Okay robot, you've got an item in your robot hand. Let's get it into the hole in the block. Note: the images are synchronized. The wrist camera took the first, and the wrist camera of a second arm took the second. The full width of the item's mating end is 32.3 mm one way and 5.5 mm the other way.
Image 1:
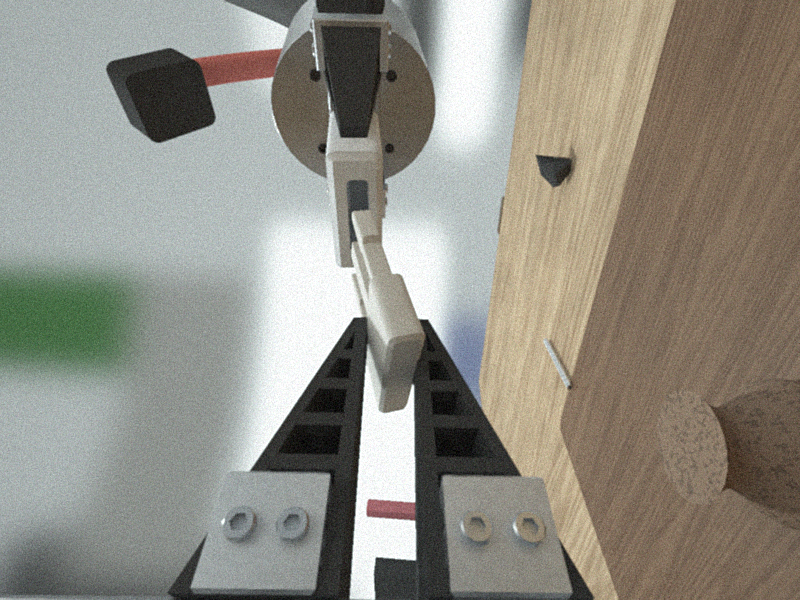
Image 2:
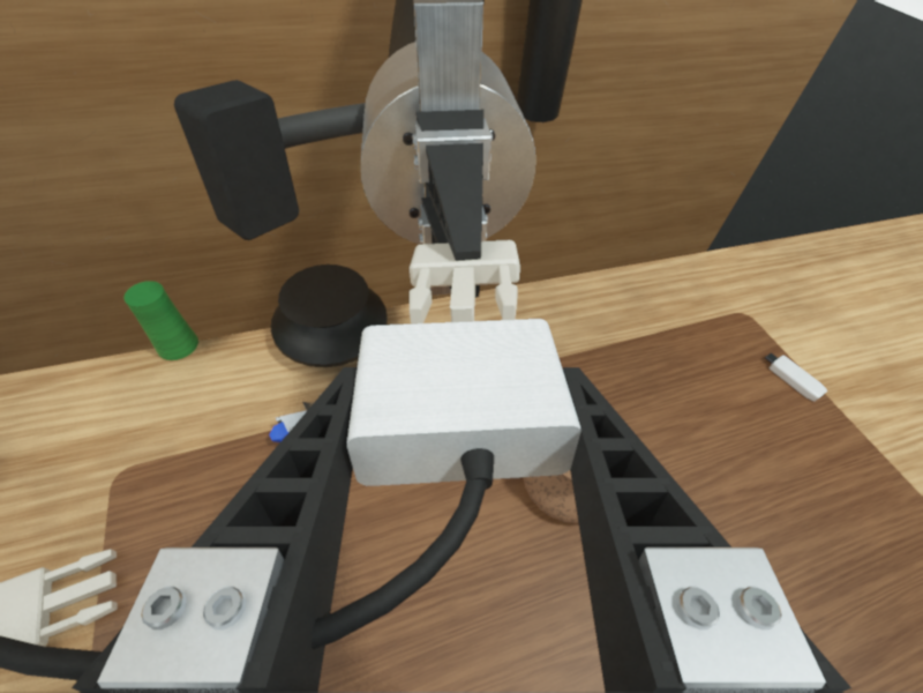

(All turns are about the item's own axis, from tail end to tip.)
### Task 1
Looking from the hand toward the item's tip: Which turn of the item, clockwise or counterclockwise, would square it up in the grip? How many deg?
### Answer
Counterclockwise, 4°
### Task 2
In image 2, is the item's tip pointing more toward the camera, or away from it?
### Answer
Toward
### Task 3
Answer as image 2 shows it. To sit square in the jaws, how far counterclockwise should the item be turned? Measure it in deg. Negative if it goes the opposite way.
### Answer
-4
